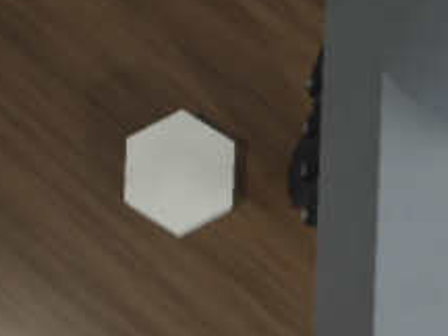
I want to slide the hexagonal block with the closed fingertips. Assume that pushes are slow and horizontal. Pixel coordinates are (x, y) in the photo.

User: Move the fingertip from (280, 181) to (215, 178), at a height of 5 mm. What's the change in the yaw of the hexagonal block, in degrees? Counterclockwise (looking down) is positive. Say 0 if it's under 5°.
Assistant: 0
